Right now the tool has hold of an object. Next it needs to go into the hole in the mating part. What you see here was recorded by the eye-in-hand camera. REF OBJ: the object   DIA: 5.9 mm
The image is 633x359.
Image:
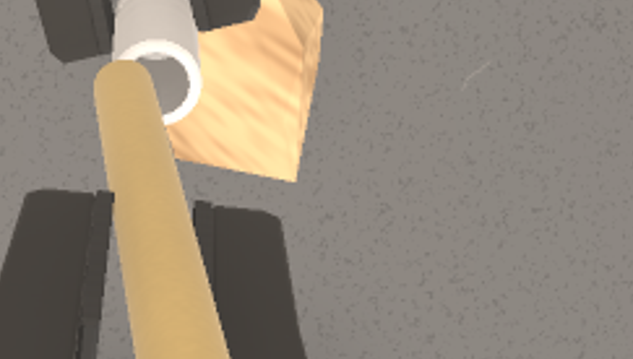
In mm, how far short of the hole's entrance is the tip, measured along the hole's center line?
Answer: 2.3 mm
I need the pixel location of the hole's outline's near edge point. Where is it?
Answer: [156, 52]
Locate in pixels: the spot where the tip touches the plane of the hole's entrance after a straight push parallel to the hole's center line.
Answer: [123, 80]
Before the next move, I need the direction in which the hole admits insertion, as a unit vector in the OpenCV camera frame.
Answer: [-0.05, -0.24, 0.97]
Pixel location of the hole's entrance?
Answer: [156, 84]
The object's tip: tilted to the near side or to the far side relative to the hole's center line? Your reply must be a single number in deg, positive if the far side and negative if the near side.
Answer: 3
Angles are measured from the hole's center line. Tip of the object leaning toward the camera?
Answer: No
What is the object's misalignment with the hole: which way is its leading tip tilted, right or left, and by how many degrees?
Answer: Left, 5 degrees
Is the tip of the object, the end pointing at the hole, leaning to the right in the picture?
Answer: No
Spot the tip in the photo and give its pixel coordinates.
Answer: [123, 88]
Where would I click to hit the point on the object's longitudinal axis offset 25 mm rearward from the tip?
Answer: [142, 173]
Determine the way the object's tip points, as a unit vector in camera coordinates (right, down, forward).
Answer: [-0.13, -0.19, 0.97]
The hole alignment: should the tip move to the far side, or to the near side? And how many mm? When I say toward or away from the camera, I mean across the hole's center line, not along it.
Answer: 0.4 mm to the far side
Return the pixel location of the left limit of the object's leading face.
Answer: [93, 88]
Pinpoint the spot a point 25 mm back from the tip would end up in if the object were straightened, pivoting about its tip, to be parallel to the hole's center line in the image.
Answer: [117, 189]
